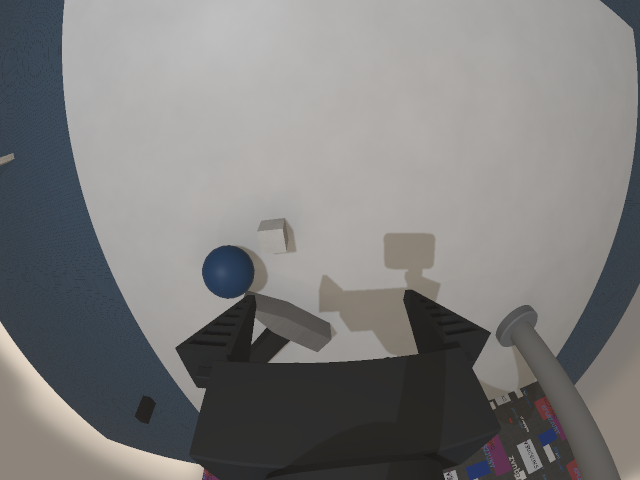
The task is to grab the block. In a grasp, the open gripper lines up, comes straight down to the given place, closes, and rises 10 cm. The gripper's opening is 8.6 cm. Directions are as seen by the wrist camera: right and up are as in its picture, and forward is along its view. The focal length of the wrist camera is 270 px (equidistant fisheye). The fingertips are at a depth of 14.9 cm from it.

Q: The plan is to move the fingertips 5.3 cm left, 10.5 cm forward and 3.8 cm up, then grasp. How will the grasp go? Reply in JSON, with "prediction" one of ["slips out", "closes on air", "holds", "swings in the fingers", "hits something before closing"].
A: {"prediction": "closes on air"}
